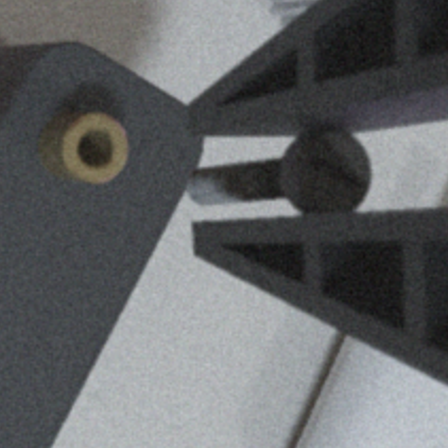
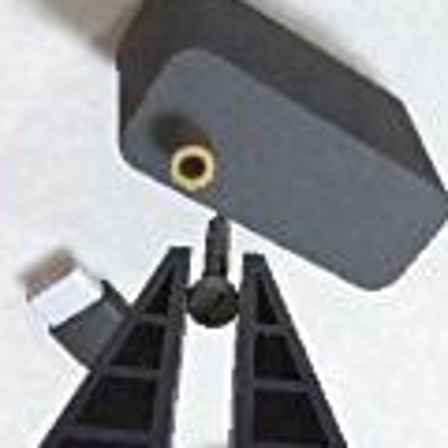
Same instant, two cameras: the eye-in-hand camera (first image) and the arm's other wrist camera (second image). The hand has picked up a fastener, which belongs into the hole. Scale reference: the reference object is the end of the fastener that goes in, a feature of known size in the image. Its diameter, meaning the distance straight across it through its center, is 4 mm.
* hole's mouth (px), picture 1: [96, 148]
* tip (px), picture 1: [202, 186]
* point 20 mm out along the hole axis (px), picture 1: [174, 157]
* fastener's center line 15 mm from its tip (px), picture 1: [281, 178]
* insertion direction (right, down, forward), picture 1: [-0.26, -0.10, 0.96]
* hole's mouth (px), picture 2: [192, 167]
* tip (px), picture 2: [219, 225]
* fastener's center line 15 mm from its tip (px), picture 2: [215, 276]
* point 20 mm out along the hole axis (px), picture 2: [200, 226]
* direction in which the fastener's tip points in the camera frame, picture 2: [0.06, -0.62, 0.79]
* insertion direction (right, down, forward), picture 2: [-0.07, -0.63, 0.78]
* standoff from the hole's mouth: 22.8 mm
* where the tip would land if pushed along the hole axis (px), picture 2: [209, 158]
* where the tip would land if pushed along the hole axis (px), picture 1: [110, 172]

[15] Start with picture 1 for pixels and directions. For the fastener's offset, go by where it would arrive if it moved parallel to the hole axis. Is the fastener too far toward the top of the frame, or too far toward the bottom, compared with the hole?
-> Too far toward the bottom

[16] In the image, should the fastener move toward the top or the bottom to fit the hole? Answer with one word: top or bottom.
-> top

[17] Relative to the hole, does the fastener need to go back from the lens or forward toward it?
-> Forward toward the lens, 2.2 mm.

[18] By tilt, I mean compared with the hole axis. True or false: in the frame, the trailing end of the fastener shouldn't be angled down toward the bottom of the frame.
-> False

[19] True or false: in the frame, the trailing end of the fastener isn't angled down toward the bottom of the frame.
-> True
